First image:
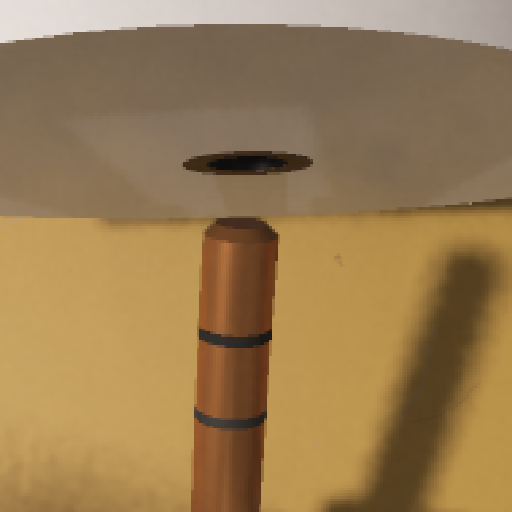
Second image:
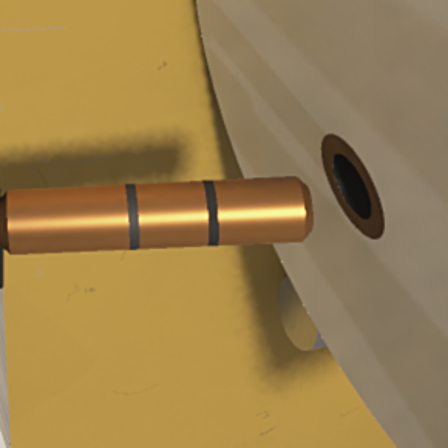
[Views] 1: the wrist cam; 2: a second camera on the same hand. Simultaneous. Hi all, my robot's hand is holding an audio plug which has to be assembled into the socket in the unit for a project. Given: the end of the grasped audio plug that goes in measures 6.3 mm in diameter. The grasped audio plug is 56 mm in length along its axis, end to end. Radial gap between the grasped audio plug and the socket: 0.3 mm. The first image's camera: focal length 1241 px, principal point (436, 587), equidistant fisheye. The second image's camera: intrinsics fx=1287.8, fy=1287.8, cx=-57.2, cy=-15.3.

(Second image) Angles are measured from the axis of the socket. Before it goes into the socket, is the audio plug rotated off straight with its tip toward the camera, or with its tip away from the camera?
It's rotated with its tip toward the camera.
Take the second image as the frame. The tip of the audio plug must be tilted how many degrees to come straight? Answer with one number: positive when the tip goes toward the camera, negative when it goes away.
-8°
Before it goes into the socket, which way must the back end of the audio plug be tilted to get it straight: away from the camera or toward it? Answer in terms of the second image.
The back end must be tilted 8° toward the camera.
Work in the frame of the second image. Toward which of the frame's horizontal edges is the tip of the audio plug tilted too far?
Toward the bottom edge
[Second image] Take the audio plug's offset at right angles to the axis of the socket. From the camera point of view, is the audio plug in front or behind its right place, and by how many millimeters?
In front, 0.8 mm
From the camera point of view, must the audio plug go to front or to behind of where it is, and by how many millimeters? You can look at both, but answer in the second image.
To behind, 0.8 mm
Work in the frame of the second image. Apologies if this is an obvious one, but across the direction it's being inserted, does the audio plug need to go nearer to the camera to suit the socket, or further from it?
further
